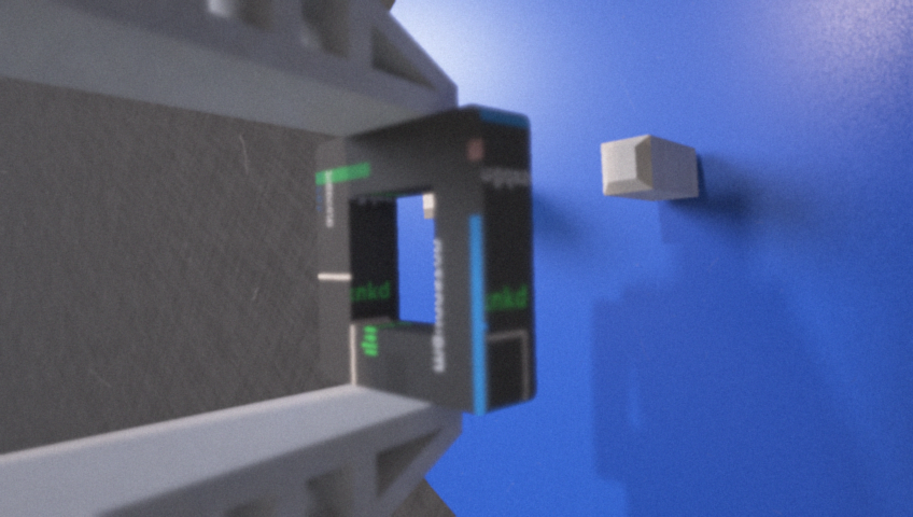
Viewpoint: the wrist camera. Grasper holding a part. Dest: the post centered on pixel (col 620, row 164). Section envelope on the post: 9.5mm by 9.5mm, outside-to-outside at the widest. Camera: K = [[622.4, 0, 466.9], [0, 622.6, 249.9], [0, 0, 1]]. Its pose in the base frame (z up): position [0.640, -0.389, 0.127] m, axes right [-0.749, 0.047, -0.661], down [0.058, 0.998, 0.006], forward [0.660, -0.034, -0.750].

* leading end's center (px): (438, 258)
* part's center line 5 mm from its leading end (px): (409, 259)
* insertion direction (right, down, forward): [0.66, -0.01, 0.75]
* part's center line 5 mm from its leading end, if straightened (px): (411, 259)
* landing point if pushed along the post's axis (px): (595, 255)
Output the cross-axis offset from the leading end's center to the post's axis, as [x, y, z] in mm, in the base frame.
[-6.0, -15.5, 0.0]
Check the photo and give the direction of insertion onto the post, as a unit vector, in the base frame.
[0.00, 0.00, -1.00]
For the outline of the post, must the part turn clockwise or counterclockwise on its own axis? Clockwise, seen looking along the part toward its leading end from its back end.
counterclockwise
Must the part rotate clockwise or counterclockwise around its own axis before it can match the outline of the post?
counterclockwise
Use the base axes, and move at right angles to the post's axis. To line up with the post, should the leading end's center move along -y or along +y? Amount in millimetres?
16 mm -y
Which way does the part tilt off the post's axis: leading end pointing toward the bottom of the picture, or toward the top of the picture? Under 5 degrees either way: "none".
none
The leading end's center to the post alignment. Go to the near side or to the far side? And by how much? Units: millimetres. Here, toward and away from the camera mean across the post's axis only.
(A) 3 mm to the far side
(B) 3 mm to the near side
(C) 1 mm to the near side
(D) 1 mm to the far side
B
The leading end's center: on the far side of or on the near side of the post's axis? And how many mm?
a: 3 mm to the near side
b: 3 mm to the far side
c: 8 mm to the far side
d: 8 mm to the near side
b
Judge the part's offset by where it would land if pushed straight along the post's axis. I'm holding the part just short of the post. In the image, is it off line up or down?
down
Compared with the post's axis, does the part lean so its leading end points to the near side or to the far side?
near side
